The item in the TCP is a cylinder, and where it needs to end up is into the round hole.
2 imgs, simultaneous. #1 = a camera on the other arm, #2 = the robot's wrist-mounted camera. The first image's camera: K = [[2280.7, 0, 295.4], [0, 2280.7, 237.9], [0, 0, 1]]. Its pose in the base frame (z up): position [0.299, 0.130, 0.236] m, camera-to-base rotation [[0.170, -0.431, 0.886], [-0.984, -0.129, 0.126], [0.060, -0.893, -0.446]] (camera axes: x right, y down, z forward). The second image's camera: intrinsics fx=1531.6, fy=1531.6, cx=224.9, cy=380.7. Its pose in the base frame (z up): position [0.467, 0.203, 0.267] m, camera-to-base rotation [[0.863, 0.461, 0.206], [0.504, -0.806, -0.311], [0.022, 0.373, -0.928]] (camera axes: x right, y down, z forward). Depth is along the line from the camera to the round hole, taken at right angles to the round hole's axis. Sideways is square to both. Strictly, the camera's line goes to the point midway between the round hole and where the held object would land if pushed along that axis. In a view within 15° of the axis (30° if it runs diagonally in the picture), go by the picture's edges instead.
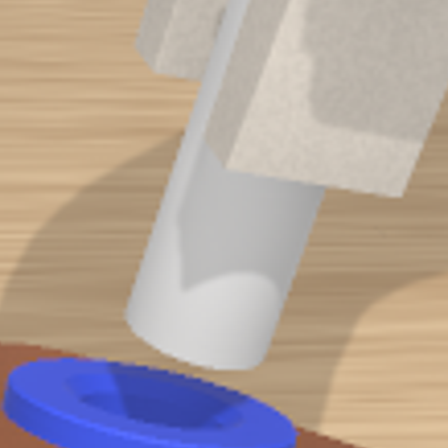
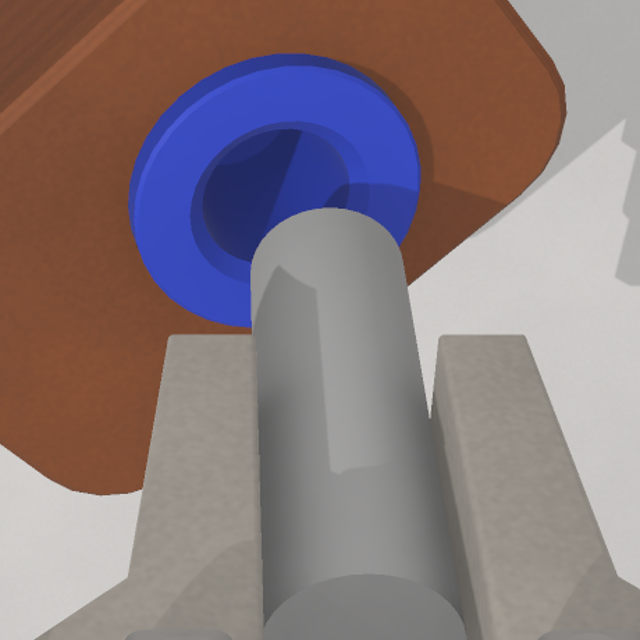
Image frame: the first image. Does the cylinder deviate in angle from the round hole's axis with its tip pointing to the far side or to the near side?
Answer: Far side
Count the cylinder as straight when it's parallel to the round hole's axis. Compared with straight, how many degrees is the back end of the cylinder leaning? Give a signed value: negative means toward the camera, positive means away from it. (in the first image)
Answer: -12°
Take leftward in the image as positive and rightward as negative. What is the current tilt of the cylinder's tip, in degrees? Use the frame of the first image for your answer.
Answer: 6°
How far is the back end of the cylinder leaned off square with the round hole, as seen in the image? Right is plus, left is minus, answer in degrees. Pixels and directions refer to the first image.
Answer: 6°
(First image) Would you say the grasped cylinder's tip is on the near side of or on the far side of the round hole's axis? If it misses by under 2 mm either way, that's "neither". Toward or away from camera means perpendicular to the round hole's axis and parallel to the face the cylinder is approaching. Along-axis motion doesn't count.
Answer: Far side
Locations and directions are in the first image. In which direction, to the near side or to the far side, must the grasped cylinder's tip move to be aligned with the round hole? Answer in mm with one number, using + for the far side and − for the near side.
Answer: -4
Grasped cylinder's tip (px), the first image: [195, 332]
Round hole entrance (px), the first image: [154, 401]
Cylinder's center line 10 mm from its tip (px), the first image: [224, 248]
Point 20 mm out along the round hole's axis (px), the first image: [194, 211]
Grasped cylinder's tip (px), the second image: [326, 273]
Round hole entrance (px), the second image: [280, 205]
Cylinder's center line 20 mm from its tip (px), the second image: [338, 397]
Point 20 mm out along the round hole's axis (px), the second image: [339, 313]
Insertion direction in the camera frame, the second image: [-0.24, -0.58, 0.78]
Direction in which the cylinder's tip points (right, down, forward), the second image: [0.00, -0.61, 0.79]
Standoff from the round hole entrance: 7 mm
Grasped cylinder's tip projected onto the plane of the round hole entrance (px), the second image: [307, 238]
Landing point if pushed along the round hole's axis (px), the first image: [181, 396]
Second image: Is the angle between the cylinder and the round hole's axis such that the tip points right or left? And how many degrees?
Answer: 13 degrees right
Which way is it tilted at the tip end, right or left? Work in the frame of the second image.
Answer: right
